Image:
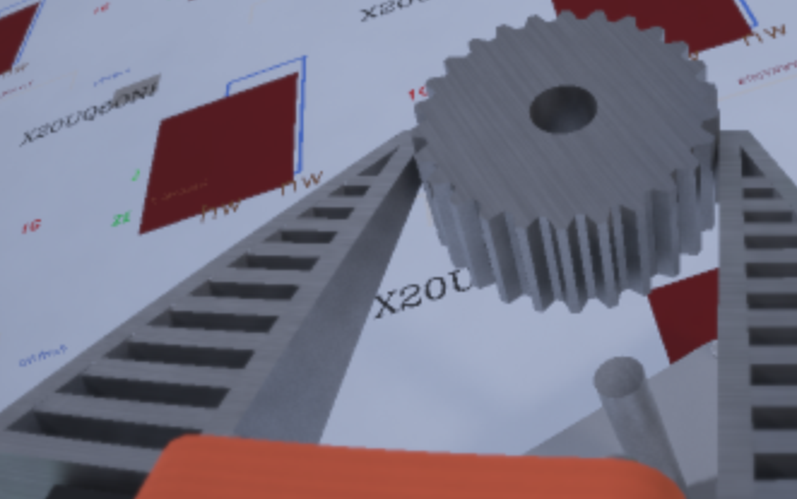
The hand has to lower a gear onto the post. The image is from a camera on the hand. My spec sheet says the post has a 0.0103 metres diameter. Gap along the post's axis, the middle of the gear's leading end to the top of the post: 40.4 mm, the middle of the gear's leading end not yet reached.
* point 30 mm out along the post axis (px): (579, 276)

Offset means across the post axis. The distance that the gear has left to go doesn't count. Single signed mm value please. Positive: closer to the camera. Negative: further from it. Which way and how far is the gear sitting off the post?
-9

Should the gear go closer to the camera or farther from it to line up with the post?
Closer

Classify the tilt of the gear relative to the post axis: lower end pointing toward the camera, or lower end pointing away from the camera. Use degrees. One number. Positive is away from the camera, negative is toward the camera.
8

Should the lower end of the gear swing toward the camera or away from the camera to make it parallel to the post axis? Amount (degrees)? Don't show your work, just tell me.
toward, 8 degrees
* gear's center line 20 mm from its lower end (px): (564, 114)
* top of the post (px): (618, 376)
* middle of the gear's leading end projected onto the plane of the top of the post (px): (626, 337)

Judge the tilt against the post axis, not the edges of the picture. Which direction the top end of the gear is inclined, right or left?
It is inclined to the right.

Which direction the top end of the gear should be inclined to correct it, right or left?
It should be inclined to the left.
